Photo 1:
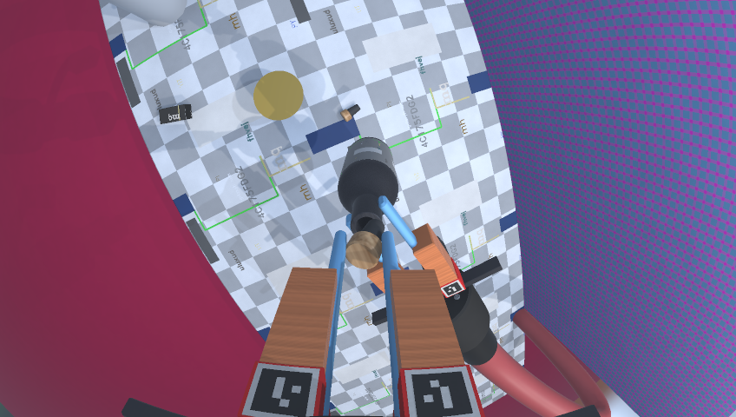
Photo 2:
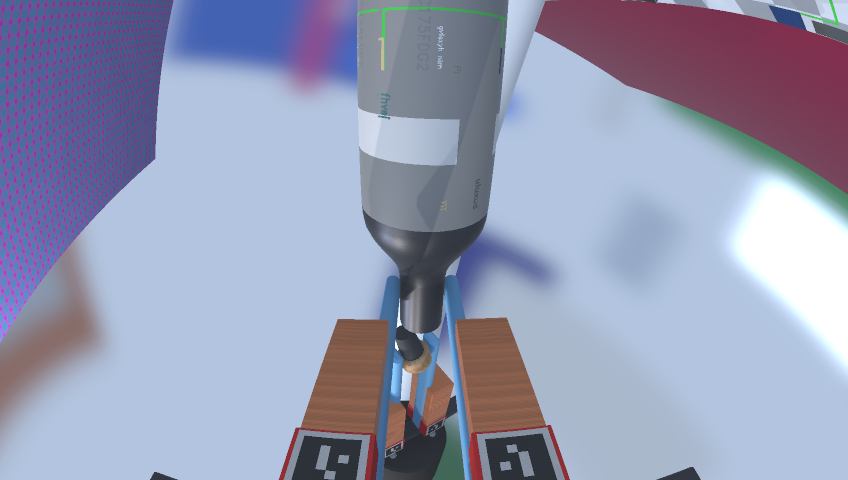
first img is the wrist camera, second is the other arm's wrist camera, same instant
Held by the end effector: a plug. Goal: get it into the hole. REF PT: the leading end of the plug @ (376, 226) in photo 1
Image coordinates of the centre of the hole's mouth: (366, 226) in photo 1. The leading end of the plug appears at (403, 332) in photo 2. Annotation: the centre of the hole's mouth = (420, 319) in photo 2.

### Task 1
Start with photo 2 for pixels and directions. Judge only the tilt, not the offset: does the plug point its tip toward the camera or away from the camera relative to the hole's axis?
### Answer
Toward

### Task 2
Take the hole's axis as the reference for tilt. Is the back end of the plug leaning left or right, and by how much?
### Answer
Right, 15.7°

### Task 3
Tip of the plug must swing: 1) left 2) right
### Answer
2

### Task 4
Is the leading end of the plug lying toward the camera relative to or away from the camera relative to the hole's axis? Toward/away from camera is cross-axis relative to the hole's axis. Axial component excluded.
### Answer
Away
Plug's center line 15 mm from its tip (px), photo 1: (367, 243)
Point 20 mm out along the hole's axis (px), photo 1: (365, 245)
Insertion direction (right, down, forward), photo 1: [0.02, -0.44, 0.90]
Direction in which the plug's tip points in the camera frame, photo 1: [0.29, -0.48, 0.83]
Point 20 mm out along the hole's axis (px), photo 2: (419, 348)
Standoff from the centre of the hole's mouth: 11.5 mm
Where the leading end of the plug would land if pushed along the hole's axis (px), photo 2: (403, 314)
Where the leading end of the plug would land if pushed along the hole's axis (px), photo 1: (375, 216)

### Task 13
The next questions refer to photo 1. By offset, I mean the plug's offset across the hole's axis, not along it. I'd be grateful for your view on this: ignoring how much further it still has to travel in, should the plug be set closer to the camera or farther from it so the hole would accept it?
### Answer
farther

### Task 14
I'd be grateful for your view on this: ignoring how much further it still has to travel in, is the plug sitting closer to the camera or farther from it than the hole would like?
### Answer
closer
